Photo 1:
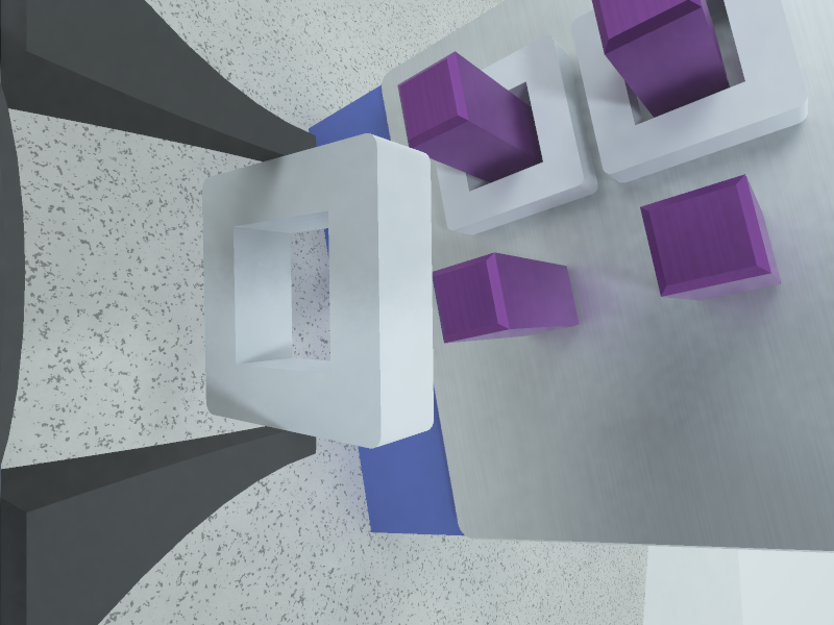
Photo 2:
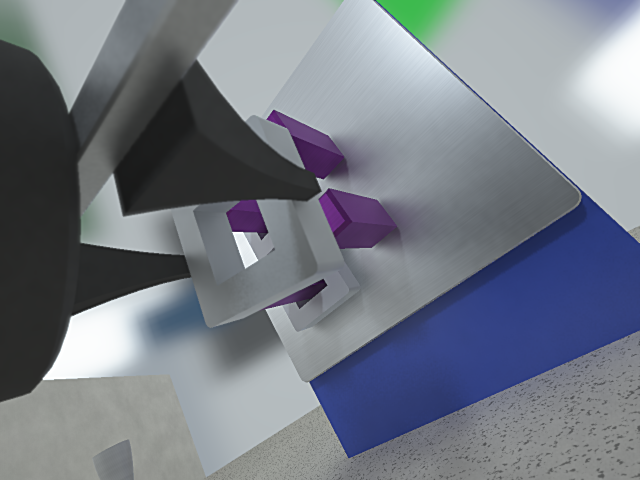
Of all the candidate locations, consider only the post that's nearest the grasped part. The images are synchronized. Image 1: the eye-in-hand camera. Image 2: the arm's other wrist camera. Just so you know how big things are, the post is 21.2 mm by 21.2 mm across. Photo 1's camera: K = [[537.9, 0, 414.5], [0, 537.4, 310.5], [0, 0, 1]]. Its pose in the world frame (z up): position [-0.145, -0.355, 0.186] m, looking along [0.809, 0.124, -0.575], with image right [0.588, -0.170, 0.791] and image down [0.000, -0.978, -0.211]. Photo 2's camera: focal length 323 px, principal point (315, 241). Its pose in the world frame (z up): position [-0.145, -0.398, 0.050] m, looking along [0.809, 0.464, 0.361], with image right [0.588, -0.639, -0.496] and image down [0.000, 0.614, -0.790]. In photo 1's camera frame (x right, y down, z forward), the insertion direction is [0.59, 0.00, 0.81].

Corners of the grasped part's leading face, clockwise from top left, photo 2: (200, 201), (286, 124), (347, 266), (239, 320)
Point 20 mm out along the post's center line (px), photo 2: (297, 216)
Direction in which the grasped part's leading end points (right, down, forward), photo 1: [0.62, -0.02, 0.79]
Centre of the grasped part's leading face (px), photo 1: (334, 294)
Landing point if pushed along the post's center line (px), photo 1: (443, 298)
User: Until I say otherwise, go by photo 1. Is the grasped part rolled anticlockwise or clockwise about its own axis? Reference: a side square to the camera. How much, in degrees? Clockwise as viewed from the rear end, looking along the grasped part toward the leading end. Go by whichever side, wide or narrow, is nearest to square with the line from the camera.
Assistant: Anticlockwise, 1°
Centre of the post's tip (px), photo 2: (323, 218)
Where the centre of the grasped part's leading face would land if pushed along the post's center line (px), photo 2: (327, 231)
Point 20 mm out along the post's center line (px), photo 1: (423, 297)
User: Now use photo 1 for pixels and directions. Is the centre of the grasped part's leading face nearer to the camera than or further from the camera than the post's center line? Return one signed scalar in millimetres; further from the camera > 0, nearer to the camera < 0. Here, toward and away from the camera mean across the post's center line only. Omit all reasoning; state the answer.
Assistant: 6.9
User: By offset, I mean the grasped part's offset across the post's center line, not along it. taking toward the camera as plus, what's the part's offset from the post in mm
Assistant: -6.9 mm
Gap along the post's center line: 43.7 mm
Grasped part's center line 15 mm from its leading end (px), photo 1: (278, 294)
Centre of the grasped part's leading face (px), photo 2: (261, 228)
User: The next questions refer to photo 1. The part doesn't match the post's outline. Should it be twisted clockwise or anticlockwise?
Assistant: anticlockwise
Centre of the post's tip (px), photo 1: (464, 299)
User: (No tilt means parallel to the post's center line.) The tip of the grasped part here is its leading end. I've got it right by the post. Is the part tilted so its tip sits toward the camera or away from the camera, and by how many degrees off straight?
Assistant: Tip toward the camera, 2°
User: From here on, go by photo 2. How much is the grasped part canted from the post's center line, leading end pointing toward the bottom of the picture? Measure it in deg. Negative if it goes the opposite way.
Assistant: -1
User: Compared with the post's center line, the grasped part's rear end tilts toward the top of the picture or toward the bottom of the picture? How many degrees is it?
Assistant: Down, 1°
